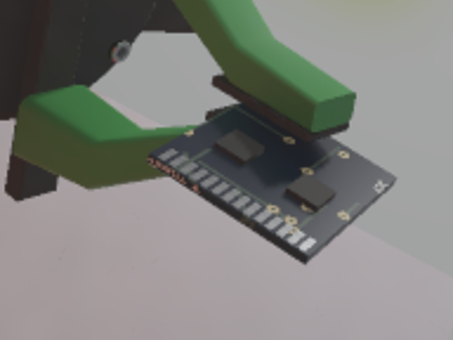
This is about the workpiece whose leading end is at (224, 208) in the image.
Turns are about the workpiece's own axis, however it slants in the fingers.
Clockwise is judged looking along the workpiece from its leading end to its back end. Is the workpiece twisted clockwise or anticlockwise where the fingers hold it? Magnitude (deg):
12° clockwise

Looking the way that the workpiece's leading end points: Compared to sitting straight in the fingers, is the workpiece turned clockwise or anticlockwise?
anticlockwise

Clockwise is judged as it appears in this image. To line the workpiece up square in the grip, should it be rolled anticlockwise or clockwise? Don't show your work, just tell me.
anticlockwise
